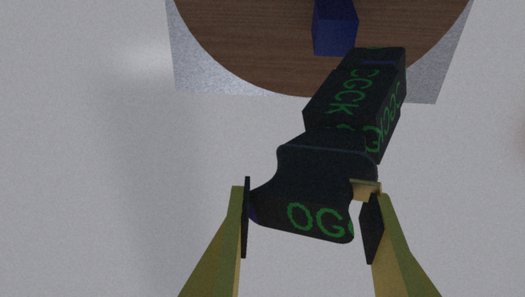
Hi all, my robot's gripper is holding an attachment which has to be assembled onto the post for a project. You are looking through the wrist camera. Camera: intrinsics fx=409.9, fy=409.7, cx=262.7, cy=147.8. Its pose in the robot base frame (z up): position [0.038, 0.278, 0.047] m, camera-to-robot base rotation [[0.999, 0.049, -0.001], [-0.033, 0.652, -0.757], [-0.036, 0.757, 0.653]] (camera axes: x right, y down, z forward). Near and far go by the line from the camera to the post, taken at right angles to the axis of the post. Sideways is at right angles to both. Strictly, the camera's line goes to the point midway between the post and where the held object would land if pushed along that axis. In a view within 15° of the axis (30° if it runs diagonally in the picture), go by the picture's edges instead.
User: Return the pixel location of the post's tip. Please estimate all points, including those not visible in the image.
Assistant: x=336, y=39

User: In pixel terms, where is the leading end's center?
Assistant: x=378, y=72

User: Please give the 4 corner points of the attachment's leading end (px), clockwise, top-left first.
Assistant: x=349, y=47, x=405, y=46, x=406, y=97, x=354, y=94

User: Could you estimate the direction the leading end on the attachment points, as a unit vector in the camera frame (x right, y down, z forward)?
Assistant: [0.45, -0.58, 0.68]

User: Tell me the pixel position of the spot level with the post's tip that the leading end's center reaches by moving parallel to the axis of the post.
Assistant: x=371, y=51

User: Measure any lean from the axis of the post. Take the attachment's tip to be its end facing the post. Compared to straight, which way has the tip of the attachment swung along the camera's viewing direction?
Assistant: Away from the camera

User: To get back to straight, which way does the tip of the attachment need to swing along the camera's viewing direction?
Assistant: Toward the camera

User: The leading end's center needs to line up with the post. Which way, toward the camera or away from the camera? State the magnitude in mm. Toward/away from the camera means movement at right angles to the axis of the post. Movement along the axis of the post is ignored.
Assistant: toward, 10.7 mm

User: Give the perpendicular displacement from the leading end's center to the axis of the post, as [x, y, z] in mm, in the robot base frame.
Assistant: [-15.3, 0.0, -4.9]

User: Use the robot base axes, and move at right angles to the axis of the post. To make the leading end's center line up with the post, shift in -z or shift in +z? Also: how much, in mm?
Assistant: -z, 4.9 mm

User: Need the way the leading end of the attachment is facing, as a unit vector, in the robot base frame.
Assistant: [0.42, -0.91, -0.01]

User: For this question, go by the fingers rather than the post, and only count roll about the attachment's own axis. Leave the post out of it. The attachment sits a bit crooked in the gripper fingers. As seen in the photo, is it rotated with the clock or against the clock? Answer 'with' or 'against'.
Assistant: against

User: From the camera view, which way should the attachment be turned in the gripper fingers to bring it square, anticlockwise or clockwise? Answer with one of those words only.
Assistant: clockwise

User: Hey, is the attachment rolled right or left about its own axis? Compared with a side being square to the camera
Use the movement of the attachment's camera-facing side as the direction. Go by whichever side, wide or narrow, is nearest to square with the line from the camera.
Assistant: left

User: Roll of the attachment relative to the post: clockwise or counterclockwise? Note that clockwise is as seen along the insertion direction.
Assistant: counterclockwise

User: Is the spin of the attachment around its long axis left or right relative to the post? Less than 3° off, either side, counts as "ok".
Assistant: left

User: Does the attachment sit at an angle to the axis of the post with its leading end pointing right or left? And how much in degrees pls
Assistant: right, 23°

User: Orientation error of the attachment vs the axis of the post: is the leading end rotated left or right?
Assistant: right

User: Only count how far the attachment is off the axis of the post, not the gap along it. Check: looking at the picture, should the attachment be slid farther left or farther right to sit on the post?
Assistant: Farther left

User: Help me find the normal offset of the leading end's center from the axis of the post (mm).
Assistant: 16.0 mm
